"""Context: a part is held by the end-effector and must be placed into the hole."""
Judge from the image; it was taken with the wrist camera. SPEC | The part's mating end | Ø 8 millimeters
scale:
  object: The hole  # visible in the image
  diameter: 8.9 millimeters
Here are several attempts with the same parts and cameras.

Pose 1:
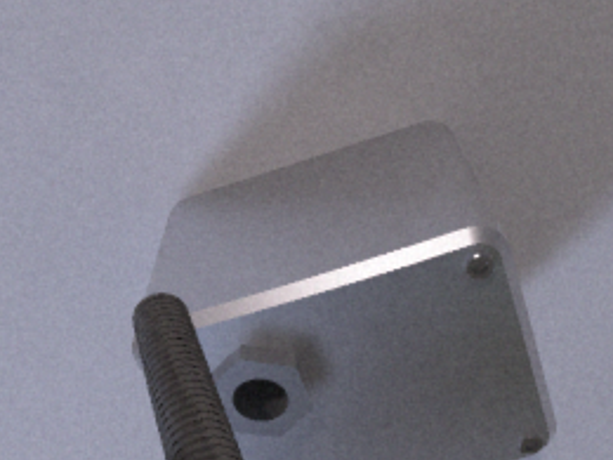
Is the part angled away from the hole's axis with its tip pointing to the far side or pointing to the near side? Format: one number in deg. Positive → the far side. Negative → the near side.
4
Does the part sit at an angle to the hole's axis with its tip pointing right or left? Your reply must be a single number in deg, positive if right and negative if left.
-16
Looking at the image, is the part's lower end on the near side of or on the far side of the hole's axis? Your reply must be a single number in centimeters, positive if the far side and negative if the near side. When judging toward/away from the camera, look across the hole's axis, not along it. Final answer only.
-1.99
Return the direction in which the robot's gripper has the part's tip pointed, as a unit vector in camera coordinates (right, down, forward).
[-0.36, -0.29, 0.89]

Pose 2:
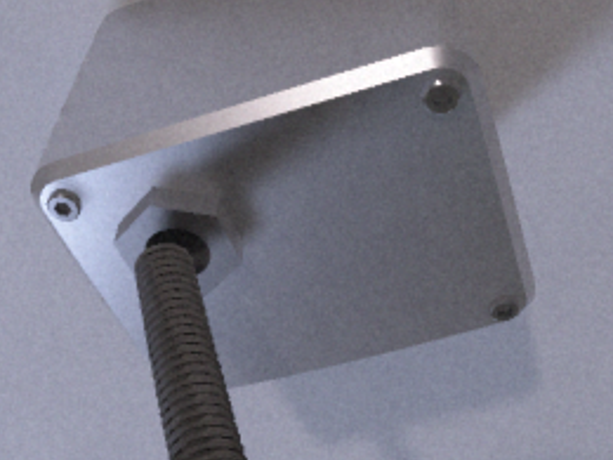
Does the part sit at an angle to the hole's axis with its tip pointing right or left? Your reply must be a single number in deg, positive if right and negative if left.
-15
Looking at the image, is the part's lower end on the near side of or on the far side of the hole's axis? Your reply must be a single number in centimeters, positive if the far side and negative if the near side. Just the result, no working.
-0.06
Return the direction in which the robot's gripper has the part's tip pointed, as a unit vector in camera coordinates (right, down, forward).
[-0.32, -0.51, 0.79]

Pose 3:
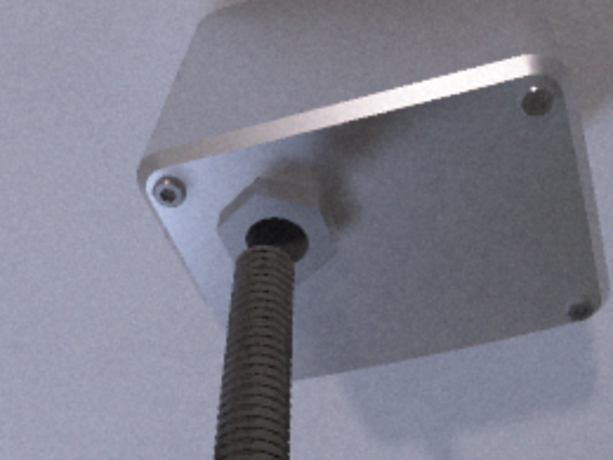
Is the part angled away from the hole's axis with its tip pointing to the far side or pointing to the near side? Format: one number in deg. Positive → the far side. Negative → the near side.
1
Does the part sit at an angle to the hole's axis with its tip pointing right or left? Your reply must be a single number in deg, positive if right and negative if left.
-3
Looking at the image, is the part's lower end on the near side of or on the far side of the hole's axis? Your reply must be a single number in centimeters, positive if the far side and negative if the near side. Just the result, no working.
-0.24
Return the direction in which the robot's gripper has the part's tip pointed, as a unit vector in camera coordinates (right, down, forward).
[-0.04, -0.50, 0.86]

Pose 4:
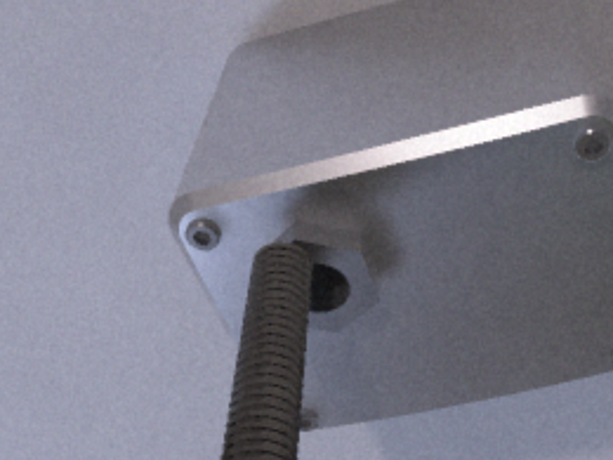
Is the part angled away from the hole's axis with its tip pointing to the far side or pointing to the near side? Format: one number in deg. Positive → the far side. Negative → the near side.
-3
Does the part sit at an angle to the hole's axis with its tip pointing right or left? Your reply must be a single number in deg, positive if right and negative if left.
-1
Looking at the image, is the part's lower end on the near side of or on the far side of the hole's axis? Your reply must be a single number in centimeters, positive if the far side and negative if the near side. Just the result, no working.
-0.39
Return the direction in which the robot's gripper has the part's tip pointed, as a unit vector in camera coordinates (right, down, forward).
[0.01, -0.52, 0.85]

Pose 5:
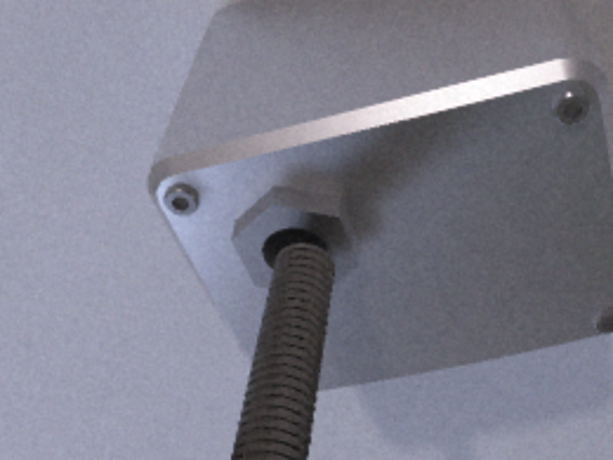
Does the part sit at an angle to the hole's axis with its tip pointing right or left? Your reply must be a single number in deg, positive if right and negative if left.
3
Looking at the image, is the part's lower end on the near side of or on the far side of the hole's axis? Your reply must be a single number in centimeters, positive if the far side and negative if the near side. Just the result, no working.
-0.08
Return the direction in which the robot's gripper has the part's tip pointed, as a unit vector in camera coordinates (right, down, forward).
[0.07, -0.52, 0.85]

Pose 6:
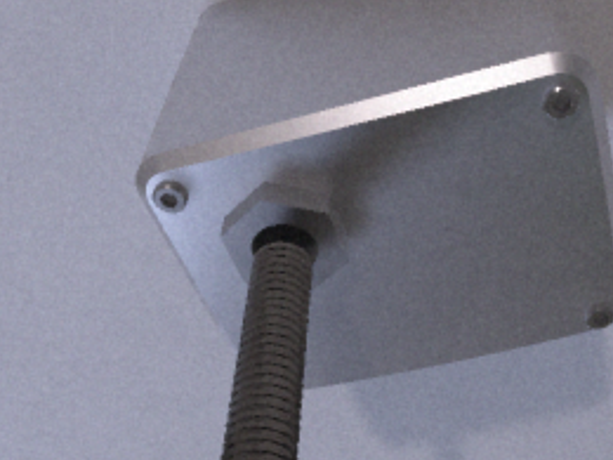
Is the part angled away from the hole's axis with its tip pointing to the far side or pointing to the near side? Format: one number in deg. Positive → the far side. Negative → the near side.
0
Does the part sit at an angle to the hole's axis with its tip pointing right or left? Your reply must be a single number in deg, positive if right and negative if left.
0
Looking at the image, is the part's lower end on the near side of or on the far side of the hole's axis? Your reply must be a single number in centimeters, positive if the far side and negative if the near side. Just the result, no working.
0.00
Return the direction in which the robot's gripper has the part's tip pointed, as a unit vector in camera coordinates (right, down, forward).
[0.01, -0.52, 0.85]

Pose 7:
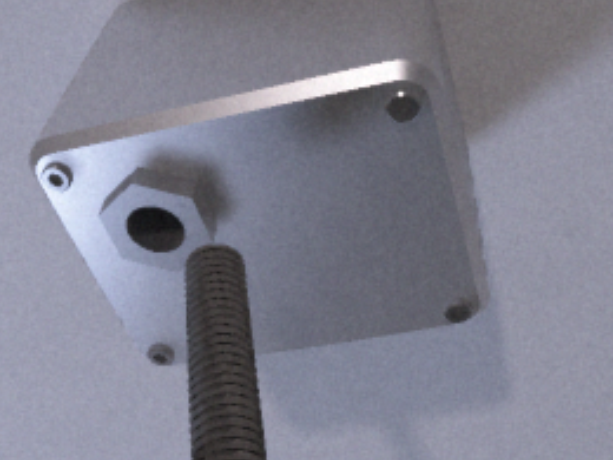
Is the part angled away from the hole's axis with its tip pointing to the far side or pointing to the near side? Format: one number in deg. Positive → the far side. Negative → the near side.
4
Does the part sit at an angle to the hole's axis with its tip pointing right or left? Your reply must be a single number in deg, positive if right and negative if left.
-10
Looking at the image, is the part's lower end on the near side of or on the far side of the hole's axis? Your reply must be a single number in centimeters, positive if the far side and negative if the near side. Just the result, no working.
-0.73
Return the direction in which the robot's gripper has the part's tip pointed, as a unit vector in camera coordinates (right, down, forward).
[-0.18, -0.51, 0.84]

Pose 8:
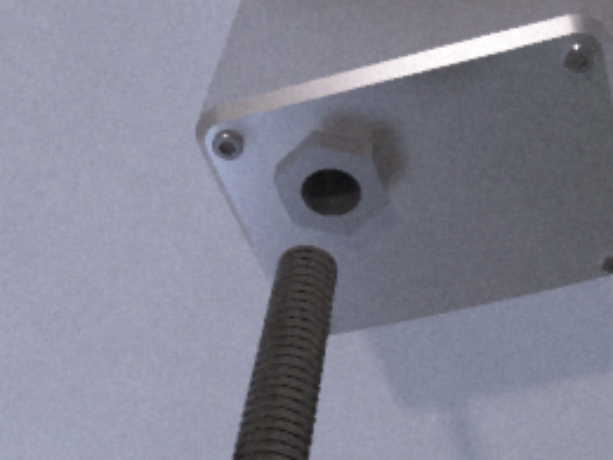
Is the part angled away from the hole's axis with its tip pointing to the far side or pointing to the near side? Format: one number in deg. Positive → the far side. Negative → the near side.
0
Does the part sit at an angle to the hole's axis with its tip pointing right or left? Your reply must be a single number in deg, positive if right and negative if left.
3
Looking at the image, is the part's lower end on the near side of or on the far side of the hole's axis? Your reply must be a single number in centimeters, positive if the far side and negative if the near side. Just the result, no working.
-0.10
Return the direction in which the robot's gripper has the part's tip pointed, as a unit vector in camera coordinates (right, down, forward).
[0.08, -0.51, 0.86]
